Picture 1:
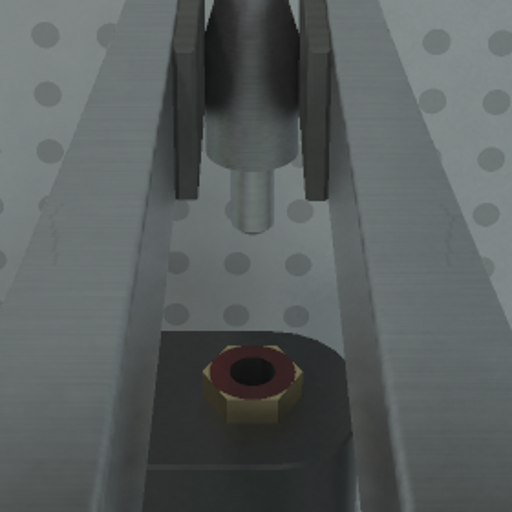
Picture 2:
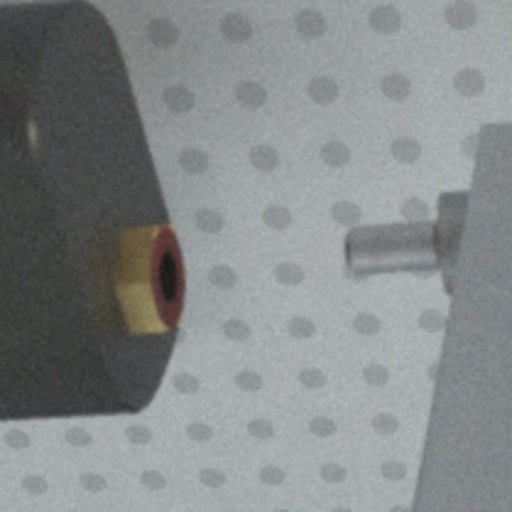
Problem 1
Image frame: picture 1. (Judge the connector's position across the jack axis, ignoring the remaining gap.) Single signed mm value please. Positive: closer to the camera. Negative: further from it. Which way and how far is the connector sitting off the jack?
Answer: -2.8
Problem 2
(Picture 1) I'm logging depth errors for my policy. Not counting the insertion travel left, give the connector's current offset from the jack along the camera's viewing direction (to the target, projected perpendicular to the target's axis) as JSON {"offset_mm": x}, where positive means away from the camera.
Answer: {"offset_mm": 2.8}
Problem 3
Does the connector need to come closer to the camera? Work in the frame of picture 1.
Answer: Yes.
